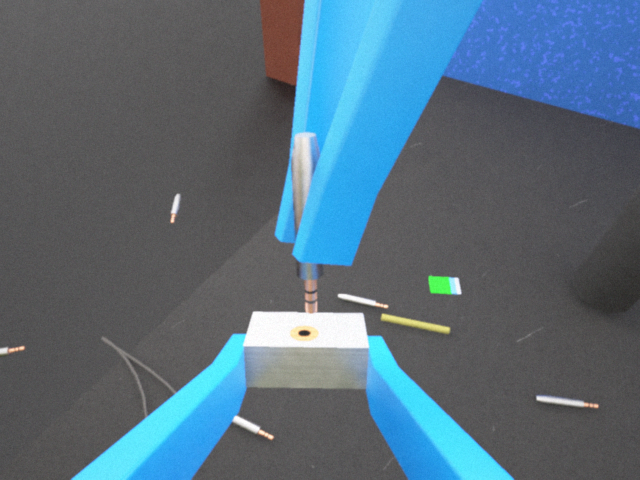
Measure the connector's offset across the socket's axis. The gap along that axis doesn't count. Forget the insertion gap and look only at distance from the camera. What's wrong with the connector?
Too close to the camera.
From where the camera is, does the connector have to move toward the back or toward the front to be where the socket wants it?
back
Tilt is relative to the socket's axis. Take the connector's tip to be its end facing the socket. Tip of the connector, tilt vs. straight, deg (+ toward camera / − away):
-6.4°
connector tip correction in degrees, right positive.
-2.0
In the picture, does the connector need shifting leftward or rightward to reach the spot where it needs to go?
It needs shifting leftward.
